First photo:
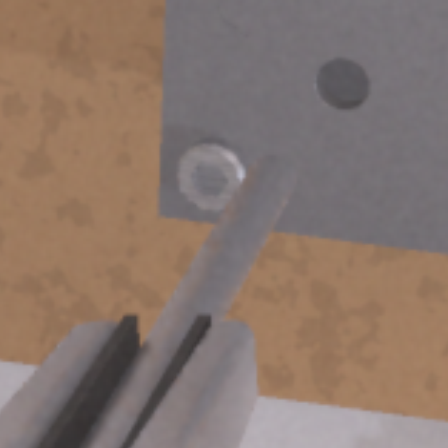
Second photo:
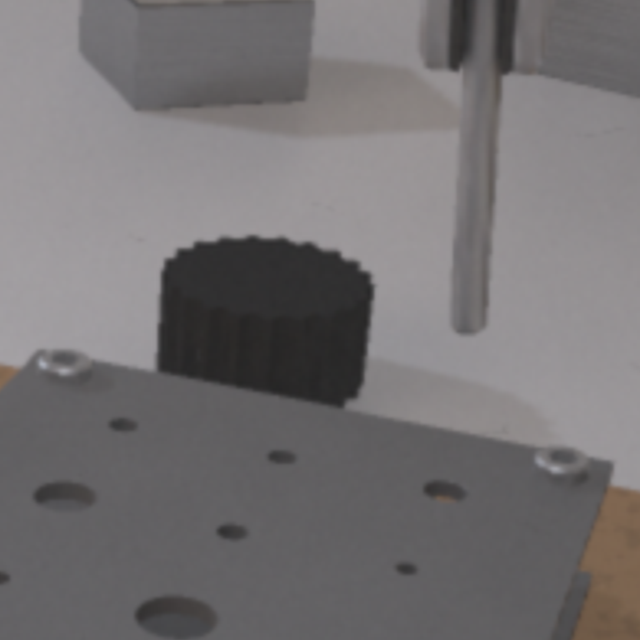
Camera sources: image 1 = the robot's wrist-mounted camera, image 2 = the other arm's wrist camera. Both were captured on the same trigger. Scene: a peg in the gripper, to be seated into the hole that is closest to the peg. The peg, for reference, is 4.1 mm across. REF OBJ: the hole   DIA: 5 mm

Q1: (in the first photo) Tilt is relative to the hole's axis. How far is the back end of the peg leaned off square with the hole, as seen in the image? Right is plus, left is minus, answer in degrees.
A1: 5°
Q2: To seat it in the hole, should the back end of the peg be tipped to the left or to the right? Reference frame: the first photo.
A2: left
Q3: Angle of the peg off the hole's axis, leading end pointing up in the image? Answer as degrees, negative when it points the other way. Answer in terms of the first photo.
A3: 0
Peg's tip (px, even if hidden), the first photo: (273, 174)
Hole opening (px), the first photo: (341, 84)
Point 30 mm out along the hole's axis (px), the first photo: (227, 236)
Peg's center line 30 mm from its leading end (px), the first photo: (162, 368)
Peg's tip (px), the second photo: (467, 330)
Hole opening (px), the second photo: (445, 490)
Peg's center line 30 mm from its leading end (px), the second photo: (484, 47)
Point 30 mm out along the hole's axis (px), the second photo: (483, 237)
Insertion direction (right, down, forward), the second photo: [-0.06, 0.80, 0.59]
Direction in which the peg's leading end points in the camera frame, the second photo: [0.02, 0.81, 0.58]
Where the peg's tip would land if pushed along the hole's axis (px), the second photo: (443, 491)
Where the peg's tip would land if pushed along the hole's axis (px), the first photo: (343, 82)
